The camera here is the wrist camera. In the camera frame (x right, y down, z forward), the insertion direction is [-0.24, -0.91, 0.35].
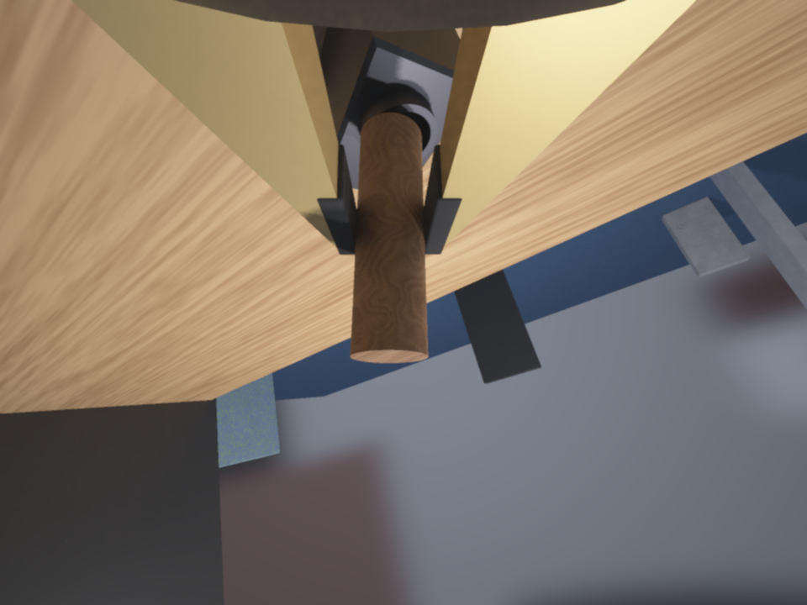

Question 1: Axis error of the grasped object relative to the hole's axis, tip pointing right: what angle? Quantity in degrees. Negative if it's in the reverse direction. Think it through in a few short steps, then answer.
Tip at (391, 139)
50 mm back along its center line: (390, 249)
If it were straight, that would be at (423, 243)
The difference has a component of 33.2 px left
At about 2.83 px/mm, that's 33.2 / 2.83 = 11.7 mm
Its tail end leans asin(11.7 / 50) = 14° that way, so its tip points right
Final answer: +14
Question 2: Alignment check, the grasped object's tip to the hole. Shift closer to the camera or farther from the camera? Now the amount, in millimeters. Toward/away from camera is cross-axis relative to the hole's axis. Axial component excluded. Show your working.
Tip at (391, 139), hole at (401, 140)
Gap along the axis ≈ 3.0 mm
Pushed straight in, it lands at (389, 133)
Its miss has a component of 10.1 px closer to the camera
Scale that way ≈ 1.95 px/mm
Offset = 10.1 / 1.95 = 5.2 mm
Final answer: 5.2 mm farther
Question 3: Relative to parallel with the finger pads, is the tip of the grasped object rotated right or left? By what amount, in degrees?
1° right
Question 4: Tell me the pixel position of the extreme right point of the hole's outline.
(430, 128)
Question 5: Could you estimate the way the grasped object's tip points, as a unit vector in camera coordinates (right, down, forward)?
[-0.01, -0.95, 0.32]
